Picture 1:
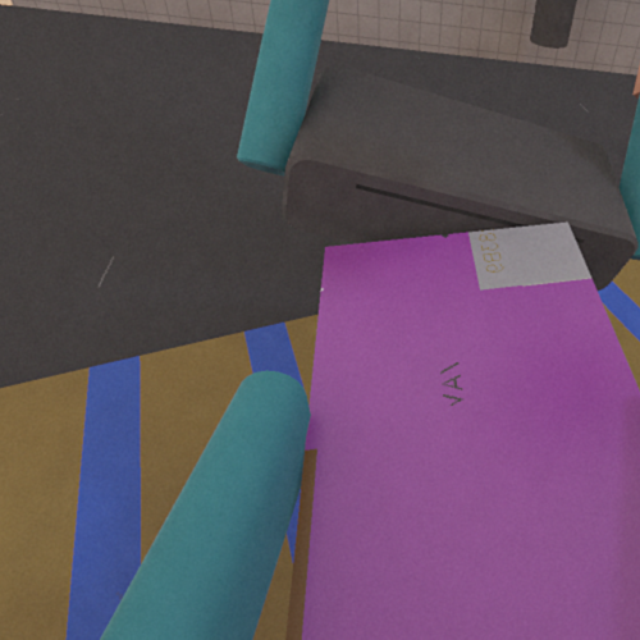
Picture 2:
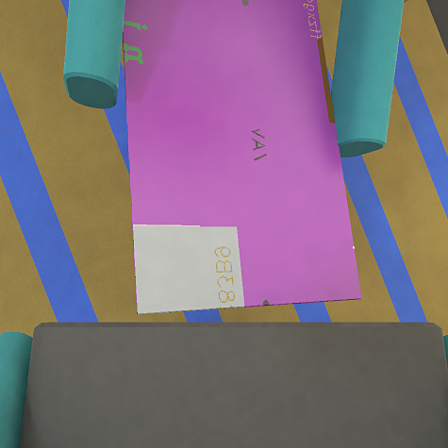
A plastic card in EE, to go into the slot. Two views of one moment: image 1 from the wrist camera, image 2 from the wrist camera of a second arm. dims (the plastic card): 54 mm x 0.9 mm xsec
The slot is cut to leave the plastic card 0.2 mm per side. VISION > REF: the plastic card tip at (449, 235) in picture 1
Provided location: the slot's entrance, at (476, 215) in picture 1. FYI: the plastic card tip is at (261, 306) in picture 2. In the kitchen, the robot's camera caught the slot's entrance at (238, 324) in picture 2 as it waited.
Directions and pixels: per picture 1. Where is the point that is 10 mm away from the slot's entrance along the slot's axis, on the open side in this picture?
(478, 246)
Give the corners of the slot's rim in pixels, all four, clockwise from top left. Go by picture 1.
(361, 185), (581, 239), (578, 242), (360, 189)
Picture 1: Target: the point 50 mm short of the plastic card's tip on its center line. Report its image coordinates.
(483, 446)
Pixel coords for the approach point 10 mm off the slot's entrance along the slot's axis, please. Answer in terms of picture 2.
(237, 277)
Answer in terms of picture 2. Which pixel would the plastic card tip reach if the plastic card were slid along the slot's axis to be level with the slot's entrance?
(262, 325)
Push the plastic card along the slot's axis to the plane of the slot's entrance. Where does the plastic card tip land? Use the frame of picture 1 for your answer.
(449, 222)
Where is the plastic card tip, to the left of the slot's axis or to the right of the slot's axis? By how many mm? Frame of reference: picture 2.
right, 5.1 mm
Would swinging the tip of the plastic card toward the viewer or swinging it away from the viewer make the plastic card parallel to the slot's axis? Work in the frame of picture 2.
toward
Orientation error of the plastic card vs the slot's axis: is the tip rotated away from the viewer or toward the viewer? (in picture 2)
away
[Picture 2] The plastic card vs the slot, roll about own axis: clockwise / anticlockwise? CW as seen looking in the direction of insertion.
anticlockwise
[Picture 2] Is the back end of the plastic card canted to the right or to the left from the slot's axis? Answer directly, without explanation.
left
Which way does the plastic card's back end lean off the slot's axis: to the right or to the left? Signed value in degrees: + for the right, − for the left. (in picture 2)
-5
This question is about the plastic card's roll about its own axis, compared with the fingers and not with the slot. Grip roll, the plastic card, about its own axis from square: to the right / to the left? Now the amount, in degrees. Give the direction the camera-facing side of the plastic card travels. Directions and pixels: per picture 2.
right, 1°
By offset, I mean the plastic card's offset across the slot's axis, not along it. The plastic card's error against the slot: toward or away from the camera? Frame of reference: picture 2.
Away
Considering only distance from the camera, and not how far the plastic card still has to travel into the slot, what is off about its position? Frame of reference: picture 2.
It is too far from the camera
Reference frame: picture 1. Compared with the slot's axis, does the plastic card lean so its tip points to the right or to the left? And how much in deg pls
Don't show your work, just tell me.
left, 6°
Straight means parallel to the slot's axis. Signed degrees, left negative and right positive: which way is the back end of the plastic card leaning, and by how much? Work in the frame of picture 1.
+6°
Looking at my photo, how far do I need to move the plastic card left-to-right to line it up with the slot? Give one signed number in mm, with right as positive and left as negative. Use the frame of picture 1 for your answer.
+6.3 mm
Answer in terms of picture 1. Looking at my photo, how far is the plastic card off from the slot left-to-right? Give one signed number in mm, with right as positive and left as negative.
-6.3 mm
